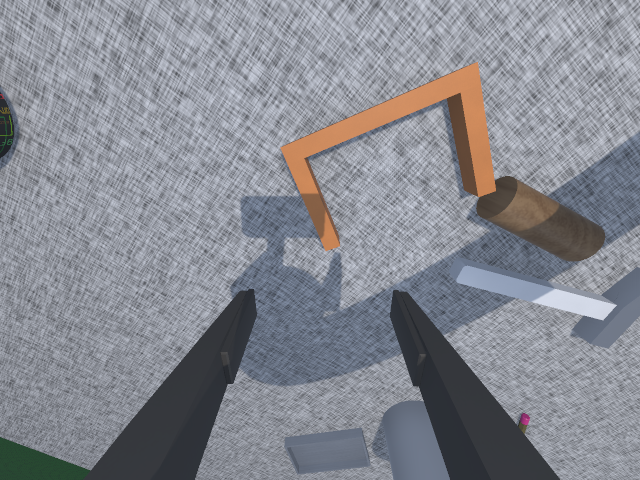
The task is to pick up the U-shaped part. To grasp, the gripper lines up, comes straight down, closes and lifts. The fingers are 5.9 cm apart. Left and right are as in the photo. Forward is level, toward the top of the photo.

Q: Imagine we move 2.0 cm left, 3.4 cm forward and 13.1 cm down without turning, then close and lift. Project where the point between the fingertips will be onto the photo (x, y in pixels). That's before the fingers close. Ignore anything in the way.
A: (300, 171)

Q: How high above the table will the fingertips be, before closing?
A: 1.4 cm

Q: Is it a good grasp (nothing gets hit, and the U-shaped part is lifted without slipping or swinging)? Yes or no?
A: Yes
